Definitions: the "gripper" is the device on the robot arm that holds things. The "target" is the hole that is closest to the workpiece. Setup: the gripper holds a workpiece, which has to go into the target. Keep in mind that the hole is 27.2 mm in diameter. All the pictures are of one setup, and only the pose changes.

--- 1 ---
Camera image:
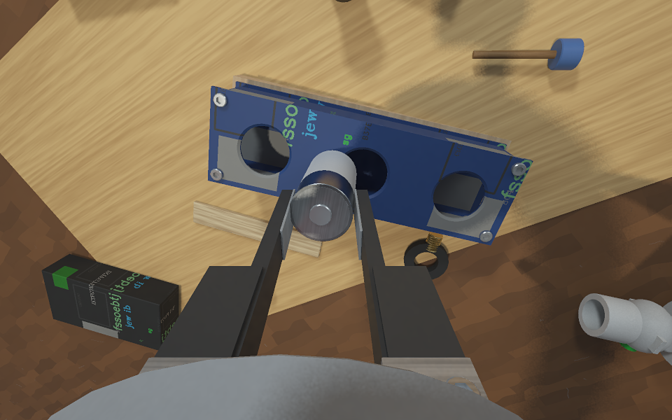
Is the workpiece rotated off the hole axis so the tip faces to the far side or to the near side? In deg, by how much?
0°
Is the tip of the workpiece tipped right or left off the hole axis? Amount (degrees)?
0°

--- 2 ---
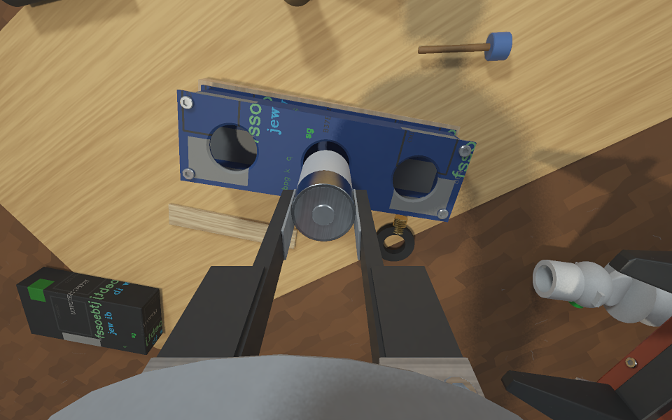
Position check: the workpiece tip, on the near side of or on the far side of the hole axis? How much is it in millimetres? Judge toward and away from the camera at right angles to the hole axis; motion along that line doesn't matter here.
0.3 mm to the far side
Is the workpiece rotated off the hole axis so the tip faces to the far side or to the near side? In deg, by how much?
0°
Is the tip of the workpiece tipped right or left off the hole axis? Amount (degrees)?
0°

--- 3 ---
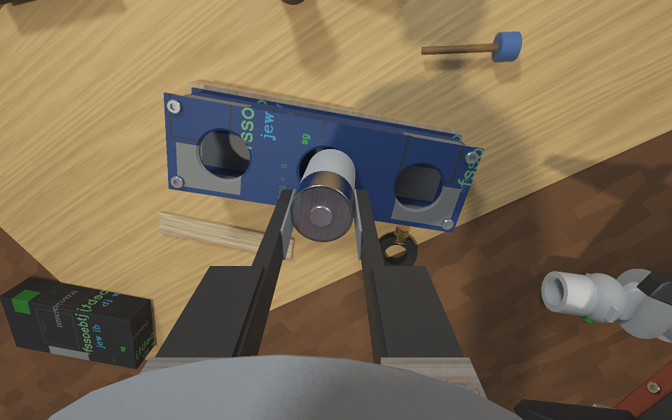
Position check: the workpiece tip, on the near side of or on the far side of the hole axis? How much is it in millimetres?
1.2 mm to the near side
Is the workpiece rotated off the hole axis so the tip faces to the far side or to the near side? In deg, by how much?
2° to the near side
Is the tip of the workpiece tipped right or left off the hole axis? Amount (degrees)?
4° right

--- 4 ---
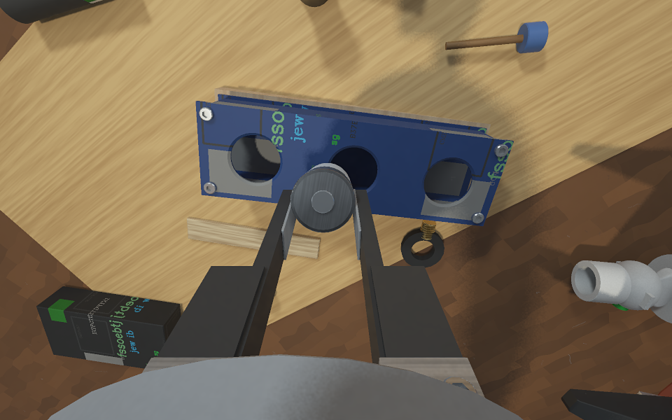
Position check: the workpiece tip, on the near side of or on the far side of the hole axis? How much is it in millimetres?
6.7 mm to the far side
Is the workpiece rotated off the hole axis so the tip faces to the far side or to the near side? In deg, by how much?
14° to the far side

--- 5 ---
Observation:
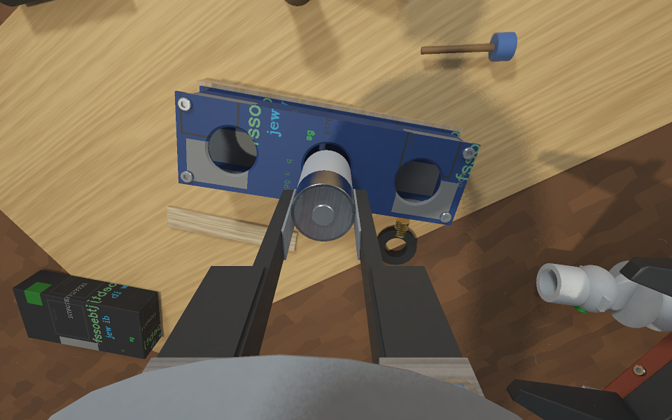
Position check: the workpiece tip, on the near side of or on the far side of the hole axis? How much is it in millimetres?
0.0 mm
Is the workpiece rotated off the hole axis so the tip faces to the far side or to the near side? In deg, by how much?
0°
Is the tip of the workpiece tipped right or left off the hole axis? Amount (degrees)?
0°

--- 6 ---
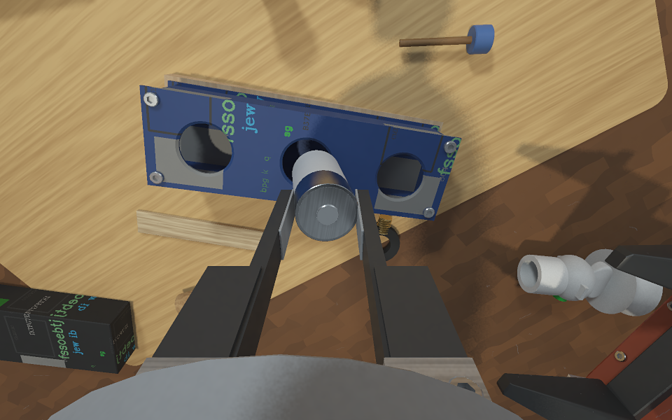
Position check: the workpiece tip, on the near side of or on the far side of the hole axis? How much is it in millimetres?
3.5 mm to the far side
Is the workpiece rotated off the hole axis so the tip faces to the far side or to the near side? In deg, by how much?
0°
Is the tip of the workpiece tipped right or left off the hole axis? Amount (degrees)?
4° left

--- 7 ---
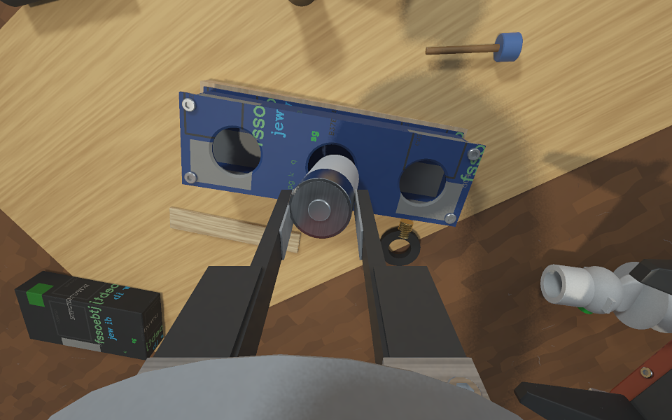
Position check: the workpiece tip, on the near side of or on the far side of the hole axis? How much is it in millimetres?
2.4 mm to the far side
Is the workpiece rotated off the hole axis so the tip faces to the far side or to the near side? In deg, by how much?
5° to the far side
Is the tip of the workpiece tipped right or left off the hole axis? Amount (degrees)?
7° right

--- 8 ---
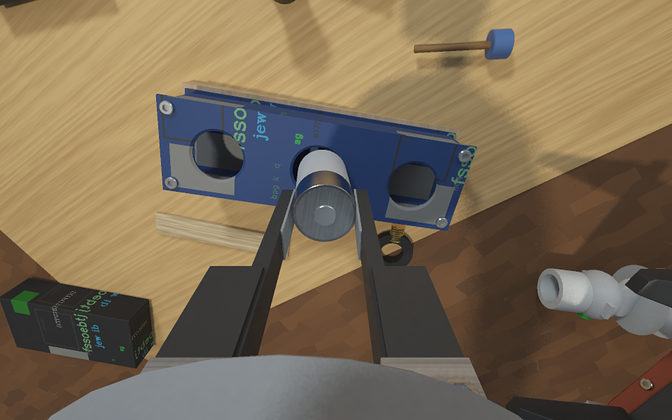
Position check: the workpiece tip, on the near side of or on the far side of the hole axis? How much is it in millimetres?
0.7 mm to the near side
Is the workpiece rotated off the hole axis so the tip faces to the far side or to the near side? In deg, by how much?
0°
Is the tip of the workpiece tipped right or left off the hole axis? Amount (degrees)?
4° left
